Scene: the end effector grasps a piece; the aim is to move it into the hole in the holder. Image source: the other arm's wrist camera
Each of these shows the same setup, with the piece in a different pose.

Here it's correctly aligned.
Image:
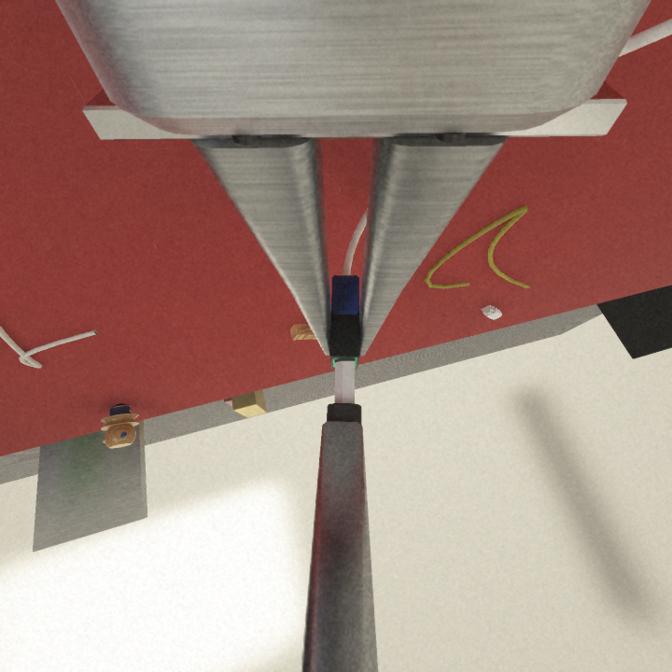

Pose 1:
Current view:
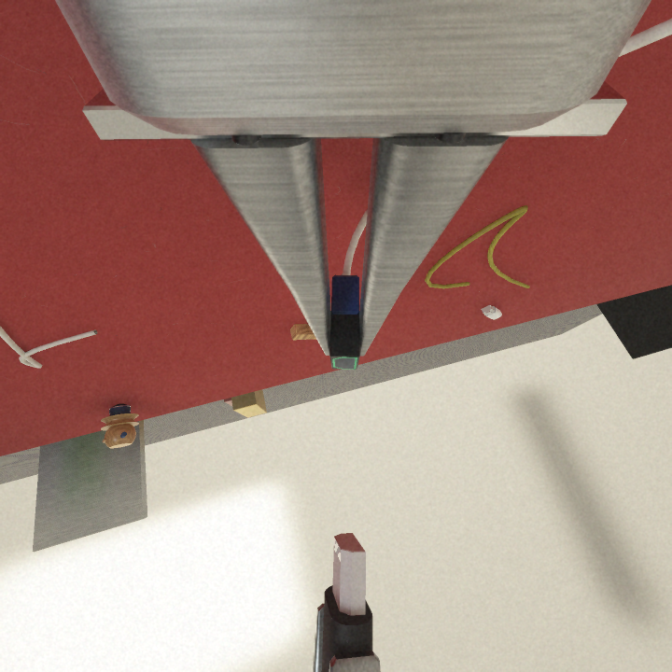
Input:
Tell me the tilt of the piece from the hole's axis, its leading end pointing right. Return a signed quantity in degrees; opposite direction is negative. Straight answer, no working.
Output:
1
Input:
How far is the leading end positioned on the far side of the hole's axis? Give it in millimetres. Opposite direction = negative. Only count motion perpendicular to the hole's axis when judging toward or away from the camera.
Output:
-1
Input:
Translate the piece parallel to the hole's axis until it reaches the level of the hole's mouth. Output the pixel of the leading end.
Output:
(349, 362)

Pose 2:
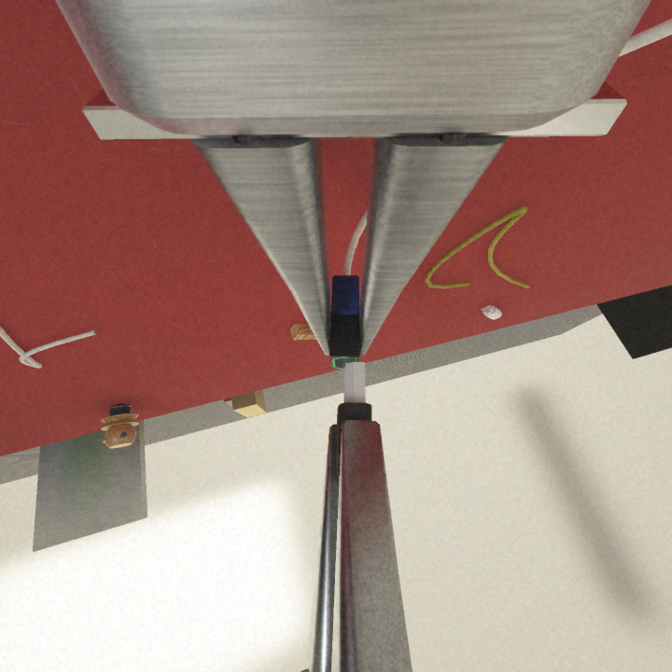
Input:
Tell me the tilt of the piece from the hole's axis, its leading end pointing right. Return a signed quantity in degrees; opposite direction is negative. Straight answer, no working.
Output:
0
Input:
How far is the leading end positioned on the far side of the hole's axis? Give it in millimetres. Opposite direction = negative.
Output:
5
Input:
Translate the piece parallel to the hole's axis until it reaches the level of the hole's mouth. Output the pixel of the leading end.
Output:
(353, 366)

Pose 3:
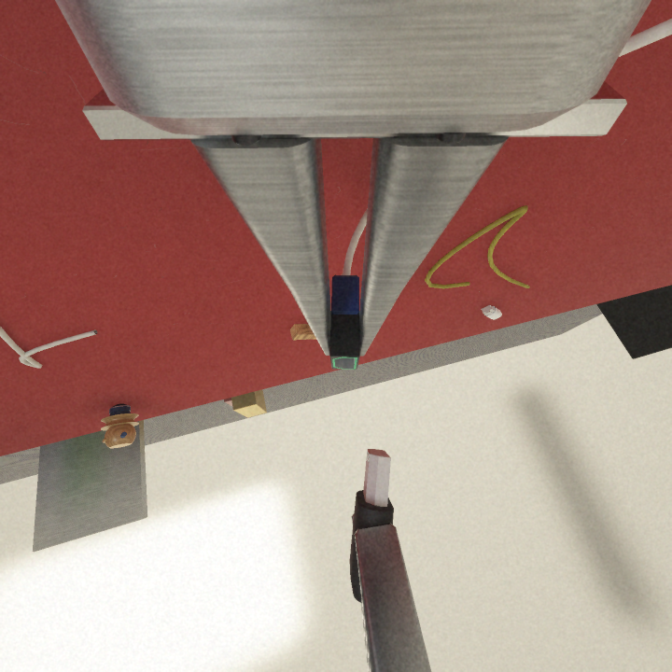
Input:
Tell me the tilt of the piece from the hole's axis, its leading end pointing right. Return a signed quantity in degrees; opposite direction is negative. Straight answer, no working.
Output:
6
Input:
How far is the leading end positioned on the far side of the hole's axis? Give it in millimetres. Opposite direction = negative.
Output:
6
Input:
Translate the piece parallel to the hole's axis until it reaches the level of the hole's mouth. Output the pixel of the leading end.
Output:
(375, 366)

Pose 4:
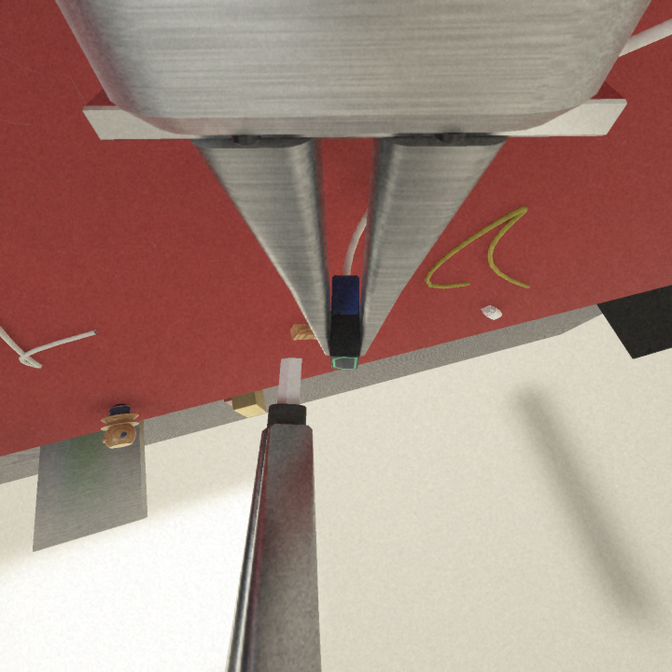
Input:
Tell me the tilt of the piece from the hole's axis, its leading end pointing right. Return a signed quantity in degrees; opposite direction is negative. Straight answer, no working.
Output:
0
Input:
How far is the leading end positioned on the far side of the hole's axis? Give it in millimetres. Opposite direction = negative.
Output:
-9
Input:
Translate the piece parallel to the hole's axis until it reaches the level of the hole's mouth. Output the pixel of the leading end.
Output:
(292, 356)

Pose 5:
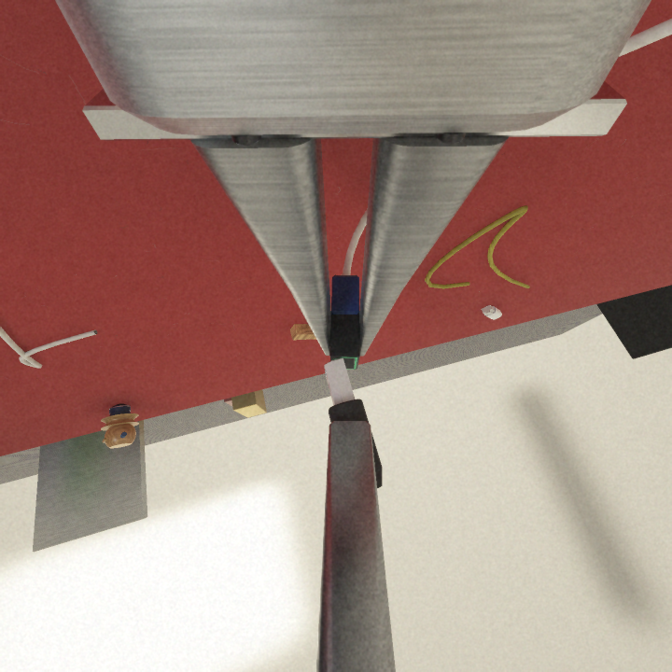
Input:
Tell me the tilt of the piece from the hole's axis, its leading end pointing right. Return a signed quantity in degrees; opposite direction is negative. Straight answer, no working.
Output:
-16
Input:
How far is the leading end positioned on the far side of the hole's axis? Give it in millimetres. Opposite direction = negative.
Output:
-2
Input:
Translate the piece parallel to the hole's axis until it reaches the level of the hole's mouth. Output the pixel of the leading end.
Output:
(333, 362)

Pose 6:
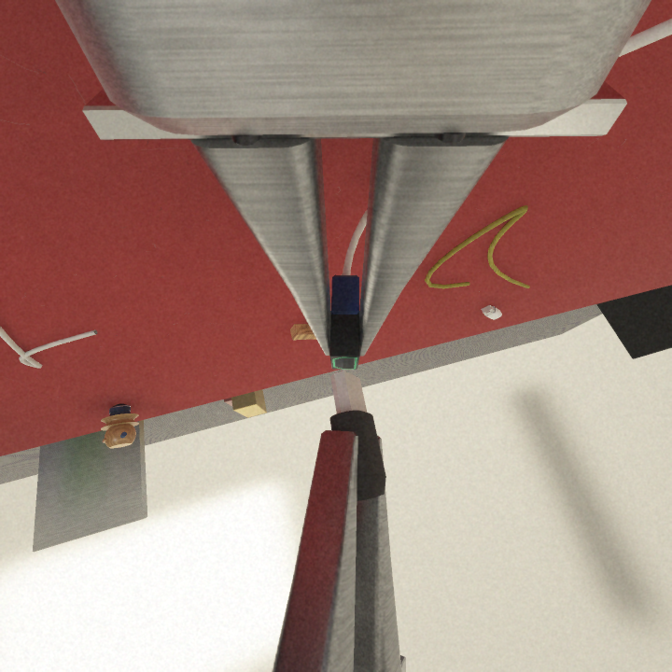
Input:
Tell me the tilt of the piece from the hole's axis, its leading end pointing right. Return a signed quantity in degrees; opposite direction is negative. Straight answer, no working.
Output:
-11
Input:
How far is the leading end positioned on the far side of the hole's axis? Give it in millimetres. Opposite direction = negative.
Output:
6
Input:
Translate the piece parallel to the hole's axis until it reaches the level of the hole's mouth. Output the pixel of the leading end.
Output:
(344, 366)

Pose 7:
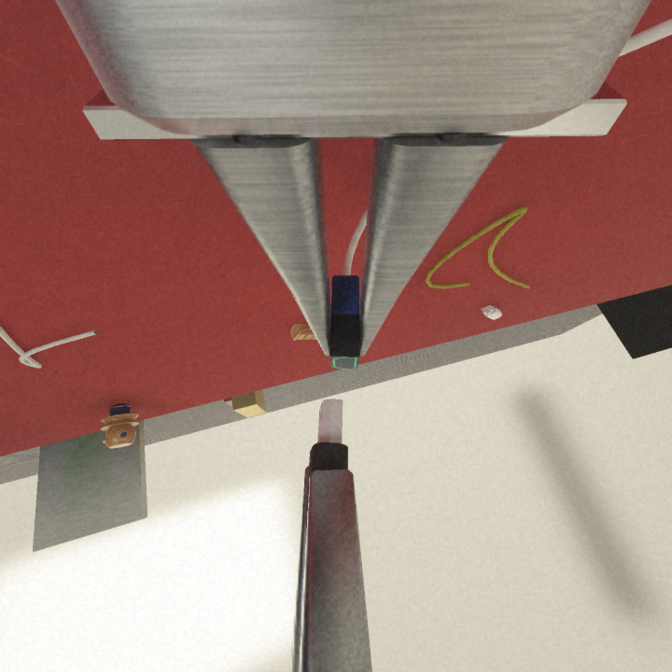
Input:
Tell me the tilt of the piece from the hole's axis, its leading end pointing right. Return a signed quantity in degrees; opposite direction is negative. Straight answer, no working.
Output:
1
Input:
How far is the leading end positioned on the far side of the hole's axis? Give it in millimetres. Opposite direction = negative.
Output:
4
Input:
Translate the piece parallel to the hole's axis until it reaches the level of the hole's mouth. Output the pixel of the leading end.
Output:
(331, 365)
